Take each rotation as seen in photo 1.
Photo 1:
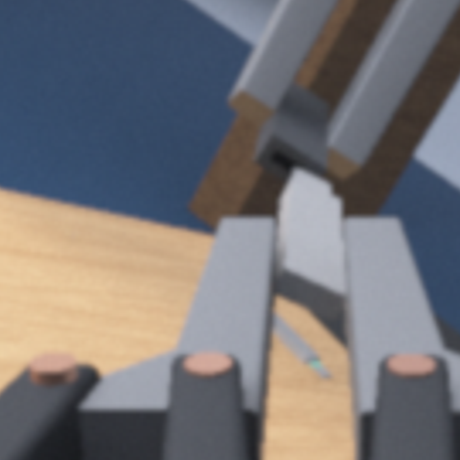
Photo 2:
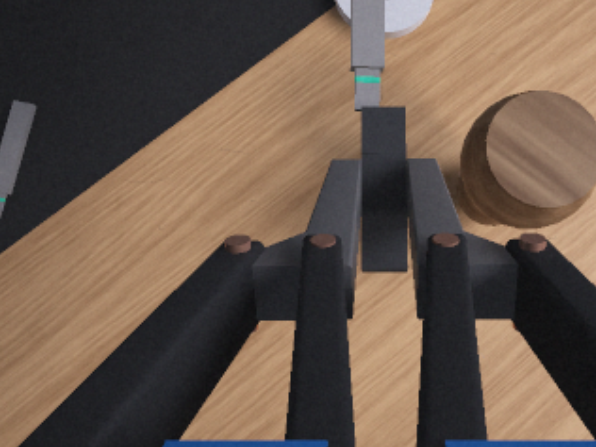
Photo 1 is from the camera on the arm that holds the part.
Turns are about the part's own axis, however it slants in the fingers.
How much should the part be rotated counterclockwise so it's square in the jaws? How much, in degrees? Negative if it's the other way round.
26
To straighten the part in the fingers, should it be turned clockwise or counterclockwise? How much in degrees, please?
26° counterclockwise
